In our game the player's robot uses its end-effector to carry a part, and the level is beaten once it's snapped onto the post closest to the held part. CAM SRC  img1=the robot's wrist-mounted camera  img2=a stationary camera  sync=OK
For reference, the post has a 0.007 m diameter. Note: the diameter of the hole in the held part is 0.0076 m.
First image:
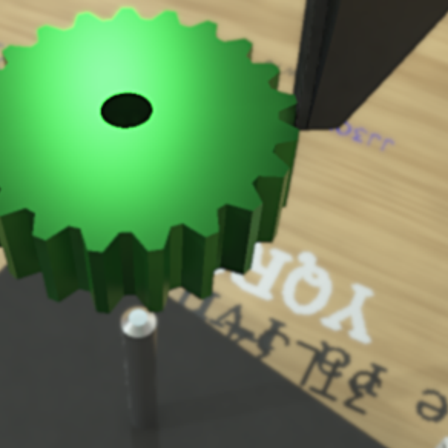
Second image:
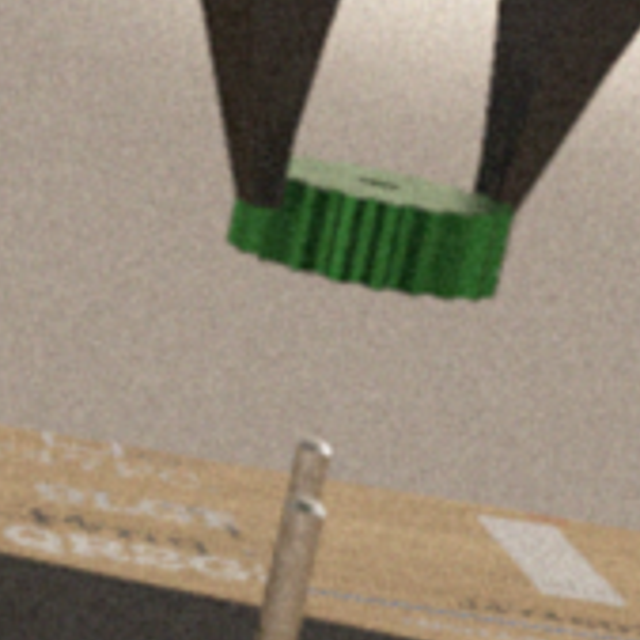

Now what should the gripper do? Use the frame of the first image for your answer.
It's lined up and straight, so guide it straight on.
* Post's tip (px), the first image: x=138, y=317
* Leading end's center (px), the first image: x=130, y=178
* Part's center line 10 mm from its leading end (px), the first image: x=127, y=132
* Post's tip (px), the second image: x=308, y=500
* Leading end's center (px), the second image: x=360, y=267
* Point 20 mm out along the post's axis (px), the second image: x=332, y=391
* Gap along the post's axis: 42.2 mm
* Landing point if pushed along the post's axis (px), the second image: x=308, y=500
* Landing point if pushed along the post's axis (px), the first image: x=138, y=317
